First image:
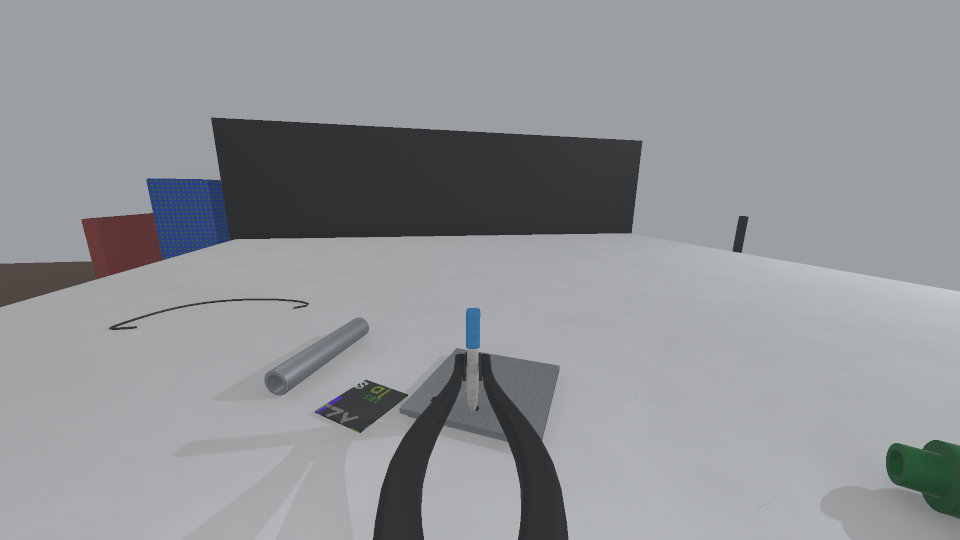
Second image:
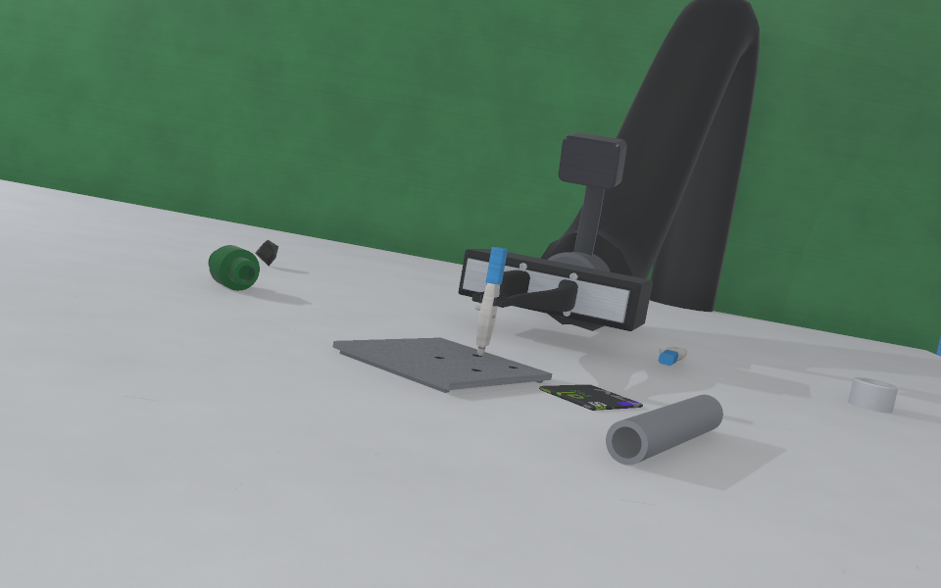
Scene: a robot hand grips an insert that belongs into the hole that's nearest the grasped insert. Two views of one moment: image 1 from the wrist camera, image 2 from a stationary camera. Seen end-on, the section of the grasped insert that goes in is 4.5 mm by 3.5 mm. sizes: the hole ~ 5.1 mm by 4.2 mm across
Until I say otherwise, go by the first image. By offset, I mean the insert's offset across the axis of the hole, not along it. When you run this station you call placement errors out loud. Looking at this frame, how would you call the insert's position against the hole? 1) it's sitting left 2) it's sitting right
1
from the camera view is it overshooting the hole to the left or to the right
to the left
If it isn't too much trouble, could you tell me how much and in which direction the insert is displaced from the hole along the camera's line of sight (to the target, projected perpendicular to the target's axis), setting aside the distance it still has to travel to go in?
2.6 mm toward the camera
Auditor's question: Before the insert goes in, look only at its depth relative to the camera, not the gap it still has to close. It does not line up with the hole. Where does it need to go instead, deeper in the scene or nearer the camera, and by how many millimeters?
Deeper in the scene, 2.6 mm
